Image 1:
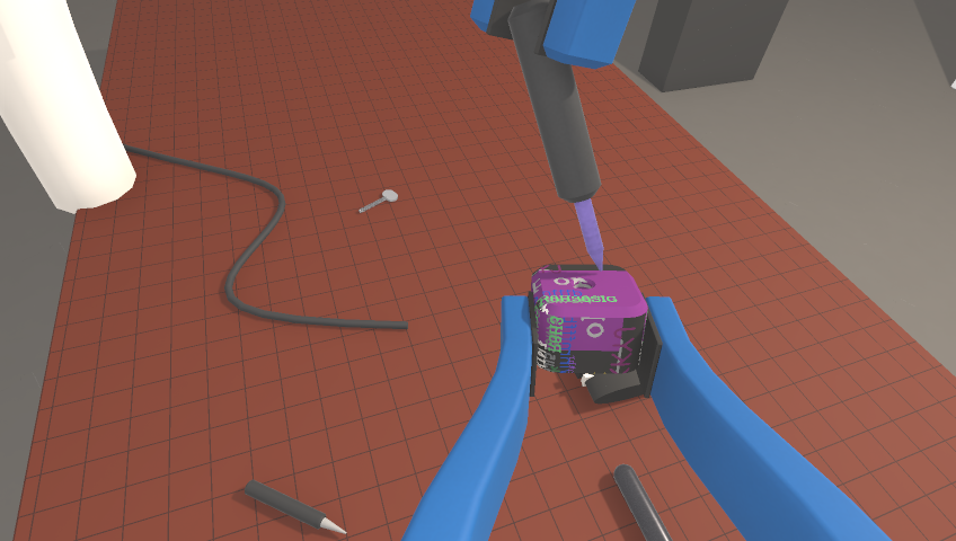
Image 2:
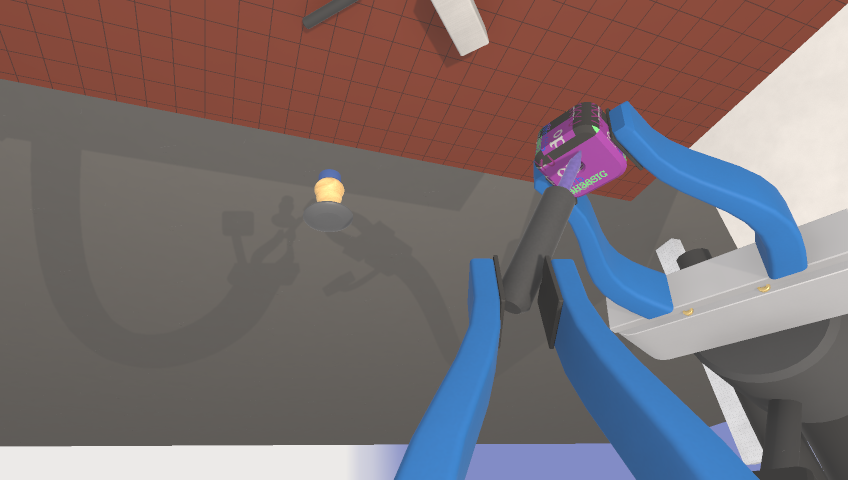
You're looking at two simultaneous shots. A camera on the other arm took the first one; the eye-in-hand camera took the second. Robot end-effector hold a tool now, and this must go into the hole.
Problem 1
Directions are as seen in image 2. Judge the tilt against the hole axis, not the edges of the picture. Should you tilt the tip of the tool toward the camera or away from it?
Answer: away
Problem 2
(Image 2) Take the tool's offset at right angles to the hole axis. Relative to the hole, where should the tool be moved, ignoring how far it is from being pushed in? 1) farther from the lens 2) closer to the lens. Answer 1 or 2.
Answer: 1
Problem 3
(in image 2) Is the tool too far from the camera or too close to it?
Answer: Too close to the camera, by 8 mm.
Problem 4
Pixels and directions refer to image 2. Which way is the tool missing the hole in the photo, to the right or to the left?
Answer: It's missing it to the right.
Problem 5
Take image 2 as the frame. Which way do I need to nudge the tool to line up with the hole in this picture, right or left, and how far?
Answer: Left, 1 mm
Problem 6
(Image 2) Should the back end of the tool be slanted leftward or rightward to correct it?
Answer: It should be slanted rightward.
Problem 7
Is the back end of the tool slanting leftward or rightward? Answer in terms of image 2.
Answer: It slants leftward.
